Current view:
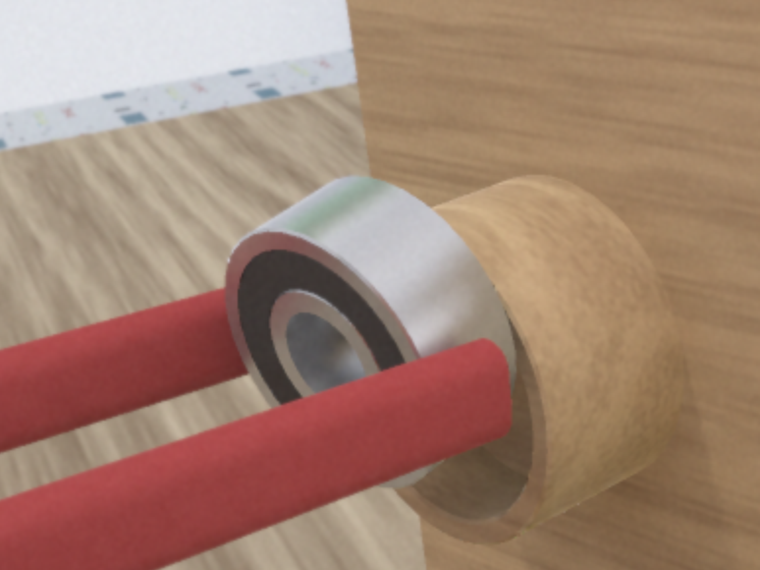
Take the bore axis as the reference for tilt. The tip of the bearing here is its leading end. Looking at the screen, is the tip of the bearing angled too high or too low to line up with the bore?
Too high

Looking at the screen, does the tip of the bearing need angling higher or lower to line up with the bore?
Lower

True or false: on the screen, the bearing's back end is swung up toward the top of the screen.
False

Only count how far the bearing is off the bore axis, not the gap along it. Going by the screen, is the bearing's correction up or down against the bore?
The correction is down on the screen.

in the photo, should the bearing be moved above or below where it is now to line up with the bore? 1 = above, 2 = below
2

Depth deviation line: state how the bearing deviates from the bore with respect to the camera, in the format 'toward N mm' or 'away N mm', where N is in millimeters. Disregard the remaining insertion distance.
toward 6.6 mm

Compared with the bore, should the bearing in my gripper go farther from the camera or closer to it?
It should go farther from the camera.

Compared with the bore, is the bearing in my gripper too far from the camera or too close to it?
It's too close to the camera.
